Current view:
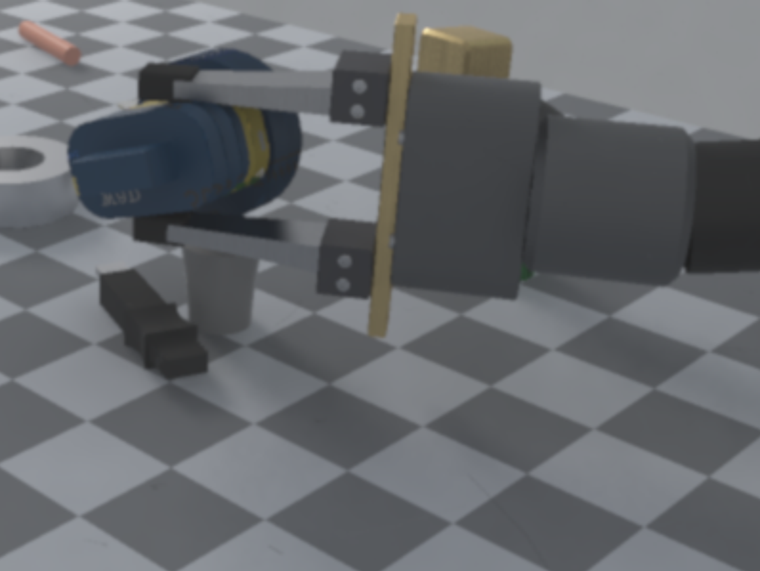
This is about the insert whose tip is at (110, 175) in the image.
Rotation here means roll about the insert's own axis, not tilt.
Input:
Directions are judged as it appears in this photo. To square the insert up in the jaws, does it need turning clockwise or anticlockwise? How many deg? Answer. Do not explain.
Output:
19 deg clockwise
